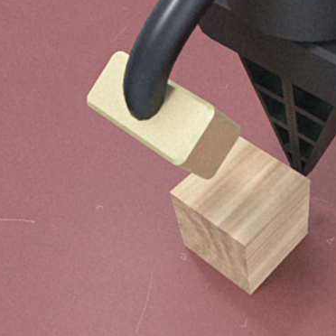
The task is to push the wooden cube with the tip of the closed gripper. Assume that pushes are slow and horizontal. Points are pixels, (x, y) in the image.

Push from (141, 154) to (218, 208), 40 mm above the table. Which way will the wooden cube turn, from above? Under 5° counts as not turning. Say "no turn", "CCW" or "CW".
CCW

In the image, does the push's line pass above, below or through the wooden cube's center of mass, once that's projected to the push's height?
Below it

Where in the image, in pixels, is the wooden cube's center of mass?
(243, 214)

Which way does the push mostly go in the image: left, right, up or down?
right
